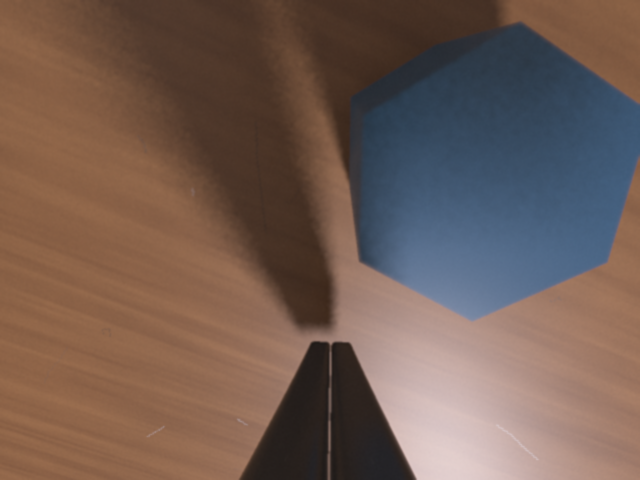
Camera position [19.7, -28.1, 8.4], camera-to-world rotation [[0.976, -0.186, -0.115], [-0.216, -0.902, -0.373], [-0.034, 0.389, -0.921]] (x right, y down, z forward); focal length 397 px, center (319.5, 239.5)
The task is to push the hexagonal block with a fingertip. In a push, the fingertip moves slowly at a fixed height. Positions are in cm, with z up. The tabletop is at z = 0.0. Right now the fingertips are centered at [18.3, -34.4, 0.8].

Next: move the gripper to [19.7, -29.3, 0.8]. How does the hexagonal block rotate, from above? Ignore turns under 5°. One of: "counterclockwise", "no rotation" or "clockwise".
clockwise
